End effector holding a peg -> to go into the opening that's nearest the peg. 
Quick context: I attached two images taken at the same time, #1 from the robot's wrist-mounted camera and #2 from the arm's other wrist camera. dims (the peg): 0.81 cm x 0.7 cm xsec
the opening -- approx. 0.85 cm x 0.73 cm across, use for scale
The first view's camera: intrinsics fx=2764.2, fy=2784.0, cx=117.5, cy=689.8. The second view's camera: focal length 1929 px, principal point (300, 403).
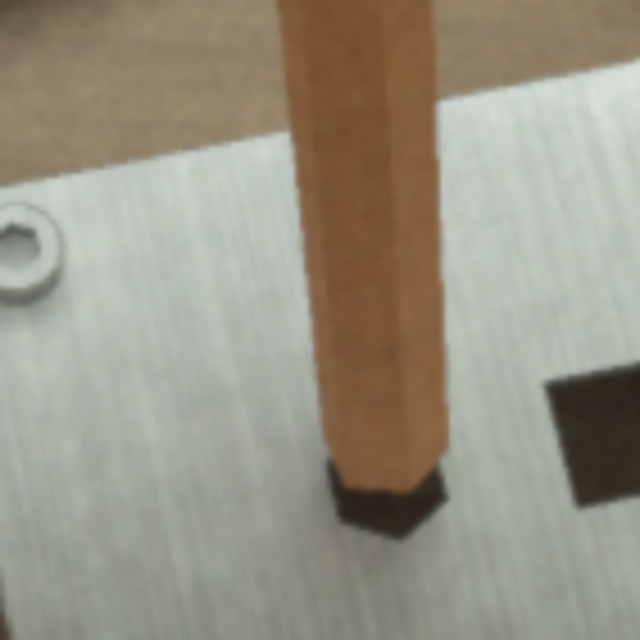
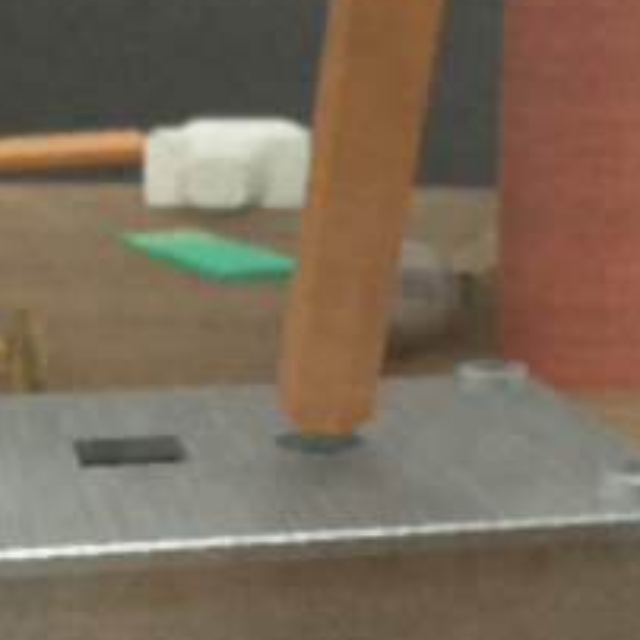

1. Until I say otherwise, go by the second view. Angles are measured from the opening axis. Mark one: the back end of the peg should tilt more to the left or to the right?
left
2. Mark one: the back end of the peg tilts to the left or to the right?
right
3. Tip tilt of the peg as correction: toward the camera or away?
As correction, the tip should be tilted 17° toward the camera.
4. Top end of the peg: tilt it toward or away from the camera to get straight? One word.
away
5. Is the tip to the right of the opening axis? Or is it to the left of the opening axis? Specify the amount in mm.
right, 0.3 mm
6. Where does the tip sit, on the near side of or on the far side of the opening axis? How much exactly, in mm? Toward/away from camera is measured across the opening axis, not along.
near side, 1.5 mm
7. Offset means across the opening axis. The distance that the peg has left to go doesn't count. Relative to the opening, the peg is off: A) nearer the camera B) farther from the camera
A
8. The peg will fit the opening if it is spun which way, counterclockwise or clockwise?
clockwise
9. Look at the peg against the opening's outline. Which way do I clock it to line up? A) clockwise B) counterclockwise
A
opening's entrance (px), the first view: (386, 480)
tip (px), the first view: (385, 442)
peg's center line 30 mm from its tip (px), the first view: (362, 115)
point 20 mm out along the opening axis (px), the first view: (418, 368)
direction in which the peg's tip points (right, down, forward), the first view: [0.12, 0.51, 0.85]
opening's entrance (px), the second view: (319, 441)
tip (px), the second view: (323, 410)
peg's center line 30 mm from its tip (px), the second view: (376, 66)
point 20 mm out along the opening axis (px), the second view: (320, 202)
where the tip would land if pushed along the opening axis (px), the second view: (323, 445)
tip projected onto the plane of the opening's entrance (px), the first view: (381, 458)
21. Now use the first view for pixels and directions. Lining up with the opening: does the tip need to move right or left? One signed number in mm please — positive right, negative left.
0.7
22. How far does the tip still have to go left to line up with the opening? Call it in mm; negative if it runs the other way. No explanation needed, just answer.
-0.7
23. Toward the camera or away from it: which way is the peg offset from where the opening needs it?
Away
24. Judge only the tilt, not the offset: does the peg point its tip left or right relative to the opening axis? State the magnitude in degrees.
right, 11°
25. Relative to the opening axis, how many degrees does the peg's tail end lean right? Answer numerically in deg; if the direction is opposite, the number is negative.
-11
